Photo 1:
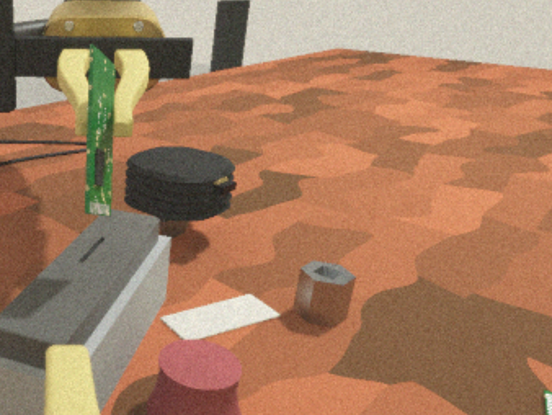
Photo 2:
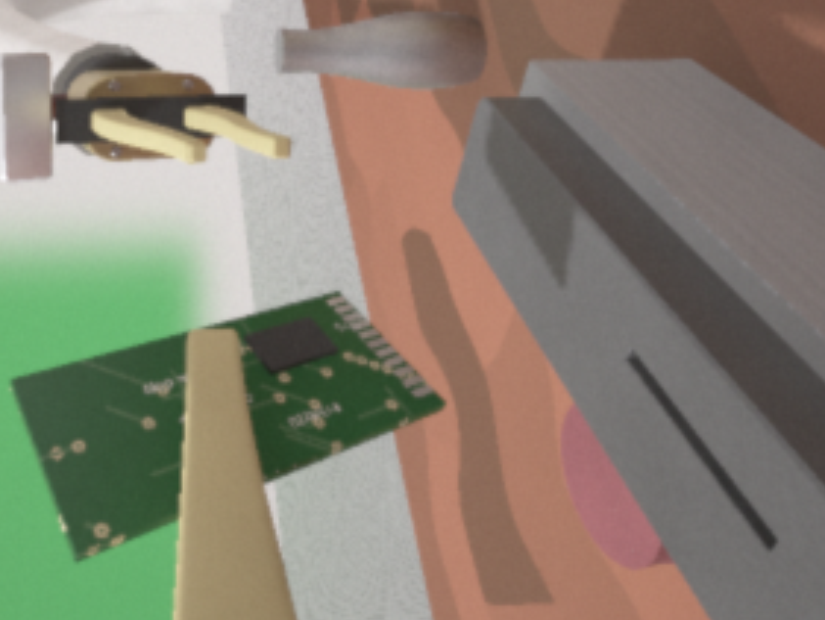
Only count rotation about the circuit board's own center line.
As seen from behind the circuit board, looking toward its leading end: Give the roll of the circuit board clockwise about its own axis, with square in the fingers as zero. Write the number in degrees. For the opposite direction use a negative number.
+19

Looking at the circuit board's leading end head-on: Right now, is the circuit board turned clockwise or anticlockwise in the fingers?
anticlockwise

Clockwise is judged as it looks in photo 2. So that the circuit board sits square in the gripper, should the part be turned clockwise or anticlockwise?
anticlockwise

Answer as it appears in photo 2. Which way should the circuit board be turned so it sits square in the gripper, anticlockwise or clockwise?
anticlockwise
